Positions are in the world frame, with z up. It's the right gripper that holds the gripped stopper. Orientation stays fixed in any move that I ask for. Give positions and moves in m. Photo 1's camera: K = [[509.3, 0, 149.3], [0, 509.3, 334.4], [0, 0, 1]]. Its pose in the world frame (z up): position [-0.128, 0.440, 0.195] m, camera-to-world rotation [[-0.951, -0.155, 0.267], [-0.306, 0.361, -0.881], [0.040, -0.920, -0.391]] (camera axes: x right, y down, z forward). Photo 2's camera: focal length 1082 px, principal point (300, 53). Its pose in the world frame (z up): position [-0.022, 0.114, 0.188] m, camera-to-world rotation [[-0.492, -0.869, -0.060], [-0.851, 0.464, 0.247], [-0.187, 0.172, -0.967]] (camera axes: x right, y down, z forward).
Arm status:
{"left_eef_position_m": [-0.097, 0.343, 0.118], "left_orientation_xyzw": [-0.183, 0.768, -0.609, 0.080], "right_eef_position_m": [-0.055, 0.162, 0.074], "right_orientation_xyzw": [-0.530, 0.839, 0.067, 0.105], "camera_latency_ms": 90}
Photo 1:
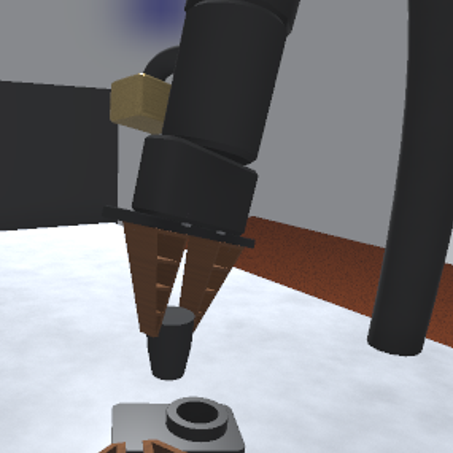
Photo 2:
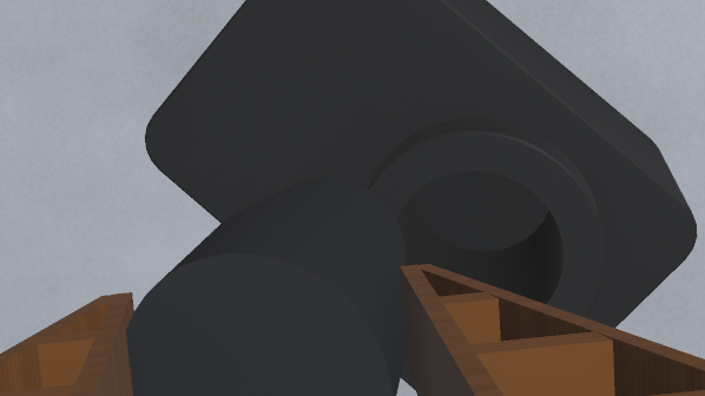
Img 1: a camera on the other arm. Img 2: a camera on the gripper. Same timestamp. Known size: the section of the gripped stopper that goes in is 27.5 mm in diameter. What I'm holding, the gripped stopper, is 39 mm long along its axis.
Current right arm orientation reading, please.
[-0.530, 0.839, 0.067, 0.105]
